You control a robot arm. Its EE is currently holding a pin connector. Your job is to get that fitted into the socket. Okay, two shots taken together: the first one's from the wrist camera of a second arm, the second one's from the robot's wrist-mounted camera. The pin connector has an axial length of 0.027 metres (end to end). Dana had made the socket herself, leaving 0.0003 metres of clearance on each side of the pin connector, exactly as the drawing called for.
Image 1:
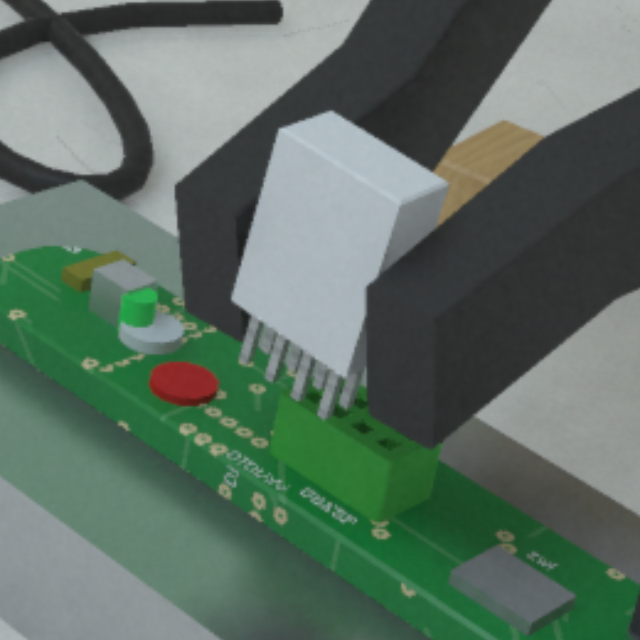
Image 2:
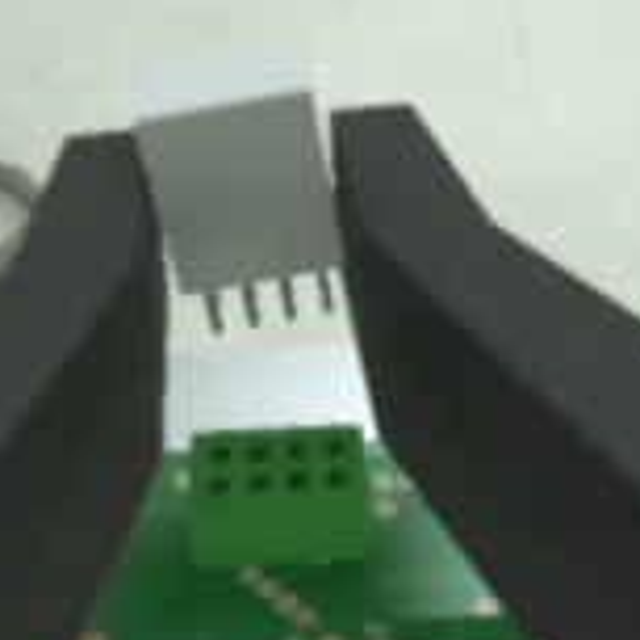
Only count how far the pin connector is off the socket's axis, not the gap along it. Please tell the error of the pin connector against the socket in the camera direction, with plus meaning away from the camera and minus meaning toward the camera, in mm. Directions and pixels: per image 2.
+12.1 mm
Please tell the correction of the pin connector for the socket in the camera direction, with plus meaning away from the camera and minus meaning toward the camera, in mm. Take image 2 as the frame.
-12.1 mm
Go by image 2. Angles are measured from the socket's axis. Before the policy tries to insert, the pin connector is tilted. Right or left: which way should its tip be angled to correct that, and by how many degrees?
Left, 6 degrees
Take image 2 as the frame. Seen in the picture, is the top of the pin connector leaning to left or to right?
left
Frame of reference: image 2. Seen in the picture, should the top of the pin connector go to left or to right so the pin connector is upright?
right
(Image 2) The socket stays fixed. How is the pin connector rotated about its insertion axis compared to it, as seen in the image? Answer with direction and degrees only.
counterclockwise 4 degrees
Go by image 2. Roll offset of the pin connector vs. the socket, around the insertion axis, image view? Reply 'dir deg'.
ccw 4
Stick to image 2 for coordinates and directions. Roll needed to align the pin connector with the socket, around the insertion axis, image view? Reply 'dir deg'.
cw 4
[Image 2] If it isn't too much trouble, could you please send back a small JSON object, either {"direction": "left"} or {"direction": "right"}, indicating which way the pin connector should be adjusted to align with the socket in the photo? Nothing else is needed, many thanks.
{"direction": "left"}
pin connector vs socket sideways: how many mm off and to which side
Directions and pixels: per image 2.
0.8 mm, right
